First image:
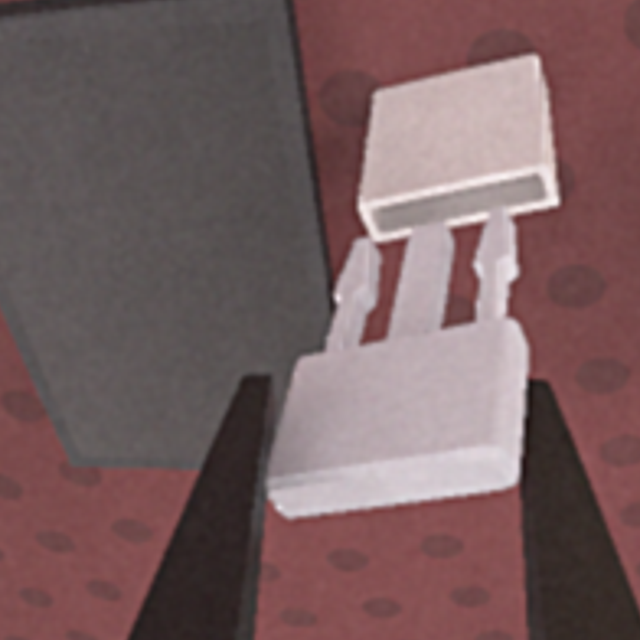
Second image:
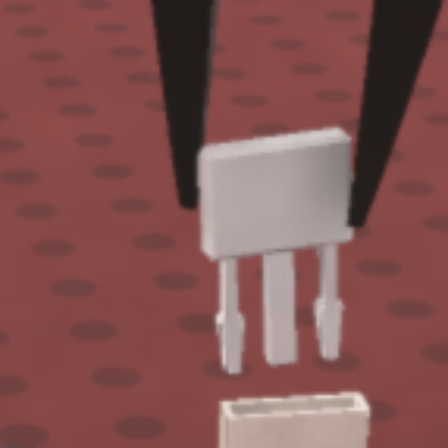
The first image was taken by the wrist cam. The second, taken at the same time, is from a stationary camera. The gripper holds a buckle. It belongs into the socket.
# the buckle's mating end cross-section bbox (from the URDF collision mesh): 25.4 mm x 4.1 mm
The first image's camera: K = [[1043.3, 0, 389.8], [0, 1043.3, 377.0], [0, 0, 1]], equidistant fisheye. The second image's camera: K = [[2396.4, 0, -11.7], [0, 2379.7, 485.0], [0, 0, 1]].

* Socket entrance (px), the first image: [457, 204]
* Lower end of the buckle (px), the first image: [433, 234]
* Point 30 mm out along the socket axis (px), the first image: [454, 347]
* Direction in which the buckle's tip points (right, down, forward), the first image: [0.15, -0.70, 0.70]
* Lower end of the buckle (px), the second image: [280, 362]
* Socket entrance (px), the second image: [294, 405]
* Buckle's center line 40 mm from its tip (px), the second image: [275, 173]
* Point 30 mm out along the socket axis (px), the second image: [303, 269]
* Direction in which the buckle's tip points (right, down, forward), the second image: [0.08, 0.90, 0.43]
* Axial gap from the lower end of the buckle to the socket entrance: 9 mm
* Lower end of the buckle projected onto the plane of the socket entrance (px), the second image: [278, 401]
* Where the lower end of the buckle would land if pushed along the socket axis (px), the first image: [435, 196]
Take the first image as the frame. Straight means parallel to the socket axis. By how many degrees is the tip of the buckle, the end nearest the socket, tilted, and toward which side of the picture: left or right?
5° to the right
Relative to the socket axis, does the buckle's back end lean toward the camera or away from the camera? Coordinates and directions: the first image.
Toward
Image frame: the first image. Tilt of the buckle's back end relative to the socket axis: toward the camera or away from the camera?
Toward
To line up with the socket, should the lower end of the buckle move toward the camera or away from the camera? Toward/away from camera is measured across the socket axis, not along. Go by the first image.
Away
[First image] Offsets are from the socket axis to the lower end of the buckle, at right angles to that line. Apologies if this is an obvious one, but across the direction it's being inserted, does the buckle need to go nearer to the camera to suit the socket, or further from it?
further
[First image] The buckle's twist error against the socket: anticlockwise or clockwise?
The twist error is anticlockwise.
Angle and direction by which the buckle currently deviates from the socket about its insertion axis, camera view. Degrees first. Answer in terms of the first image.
4° counterclockwise
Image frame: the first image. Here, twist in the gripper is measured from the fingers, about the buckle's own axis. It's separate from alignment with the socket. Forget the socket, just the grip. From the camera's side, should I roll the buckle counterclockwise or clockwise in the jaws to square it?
clockwise
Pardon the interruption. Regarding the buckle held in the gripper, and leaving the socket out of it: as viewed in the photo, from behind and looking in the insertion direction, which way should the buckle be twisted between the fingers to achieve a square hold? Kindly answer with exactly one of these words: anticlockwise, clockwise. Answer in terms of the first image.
clockwise
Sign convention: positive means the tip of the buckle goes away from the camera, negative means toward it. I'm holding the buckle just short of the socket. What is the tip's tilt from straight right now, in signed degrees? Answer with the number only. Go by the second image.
-2
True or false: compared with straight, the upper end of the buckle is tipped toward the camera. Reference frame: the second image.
False
